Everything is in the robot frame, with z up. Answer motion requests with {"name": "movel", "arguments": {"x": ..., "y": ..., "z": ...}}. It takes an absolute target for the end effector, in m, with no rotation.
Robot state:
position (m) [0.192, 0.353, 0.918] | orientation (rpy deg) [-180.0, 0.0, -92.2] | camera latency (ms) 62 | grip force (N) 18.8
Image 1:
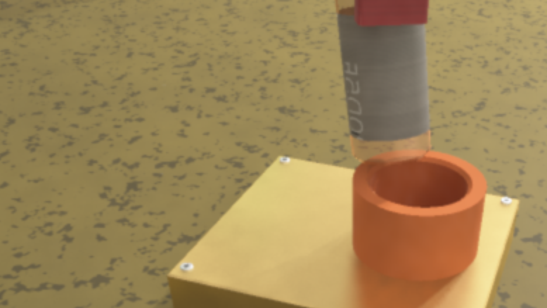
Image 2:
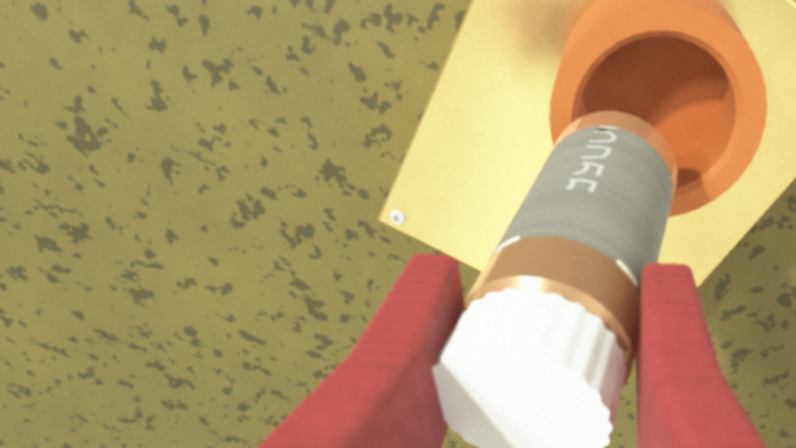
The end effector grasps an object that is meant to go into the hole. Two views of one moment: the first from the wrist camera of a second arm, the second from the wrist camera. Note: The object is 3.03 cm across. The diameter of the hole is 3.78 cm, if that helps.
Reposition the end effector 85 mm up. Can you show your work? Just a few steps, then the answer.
Now at [0.192, 0.353, 0.918]
Move by [0.000, 0.000, 0.085]
x: 0.192 + 0.000 = 0.192
y: 0.353 + 0.000 = 0.353
z: 0.918 + 0.085 = 1.003
Answer: {"name": "movel", "arguments": {"x": 0.192, "y": 0.353, "z": 1.003}}
